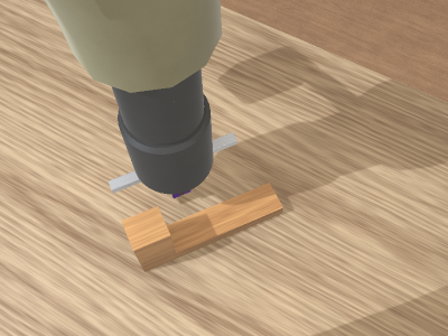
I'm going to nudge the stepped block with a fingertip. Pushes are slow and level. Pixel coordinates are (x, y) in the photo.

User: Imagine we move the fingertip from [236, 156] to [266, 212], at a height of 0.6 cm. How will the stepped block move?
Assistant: It slides, and turns clockwise by about 20° (seen from above).
